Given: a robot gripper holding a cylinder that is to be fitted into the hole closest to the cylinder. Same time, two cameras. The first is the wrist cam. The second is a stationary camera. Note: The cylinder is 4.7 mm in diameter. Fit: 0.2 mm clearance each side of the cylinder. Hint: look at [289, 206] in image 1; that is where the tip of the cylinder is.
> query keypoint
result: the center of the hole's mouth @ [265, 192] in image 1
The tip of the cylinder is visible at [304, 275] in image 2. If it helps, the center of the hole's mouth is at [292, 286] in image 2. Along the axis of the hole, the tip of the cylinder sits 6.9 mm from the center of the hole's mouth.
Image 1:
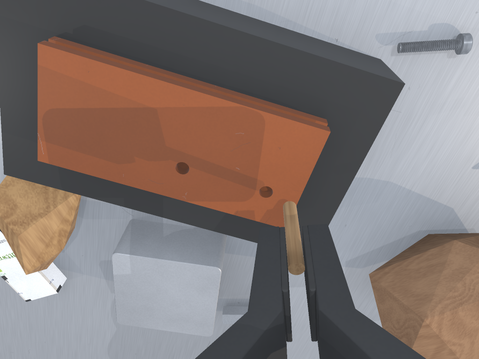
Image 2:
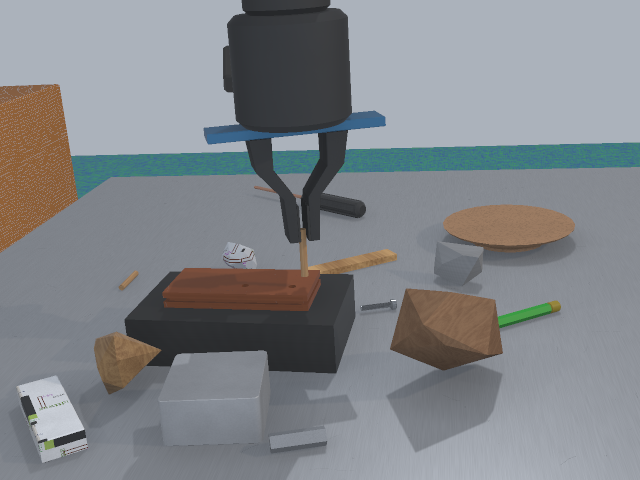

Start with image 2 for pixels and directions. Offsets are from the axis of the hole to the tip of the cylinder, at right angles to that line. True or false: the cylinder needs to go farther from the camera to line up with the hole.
True
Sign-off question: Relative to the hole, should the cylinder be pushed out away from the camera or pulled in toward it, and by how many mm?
Out away from the camera, 1 mm
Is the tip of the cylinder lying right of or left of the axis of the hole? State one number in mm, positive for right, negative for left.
8
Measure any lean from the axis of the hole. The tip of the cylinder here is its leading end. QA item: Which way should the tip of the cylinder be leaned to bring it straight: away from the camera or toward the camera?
The tip should be leaned 2.2° away from the camera.
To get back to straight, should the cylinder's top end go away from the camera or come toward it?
Toward
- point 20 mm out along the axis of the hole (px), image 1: [265, 226]
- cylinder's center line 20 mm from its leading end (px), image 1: [293, 243]
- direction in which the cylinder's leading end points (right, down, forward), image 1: [0.06, -0.49, 0.87]
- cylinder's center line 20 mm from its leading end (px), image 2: [303, 245]
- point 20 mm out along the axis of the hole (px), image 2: [290, 257]
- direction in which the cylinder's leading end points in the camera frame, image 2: [0.05, 0.95, 0.29]
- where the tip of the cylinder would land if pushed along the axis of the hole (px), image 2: [305, 286]
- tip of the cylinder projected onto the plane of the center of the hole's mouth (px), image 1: [288, 195]
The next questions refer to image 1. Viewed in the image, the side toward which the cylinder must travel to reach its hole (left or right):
Left
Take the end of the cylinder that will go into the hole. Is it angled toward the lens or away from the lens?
Away from the lens
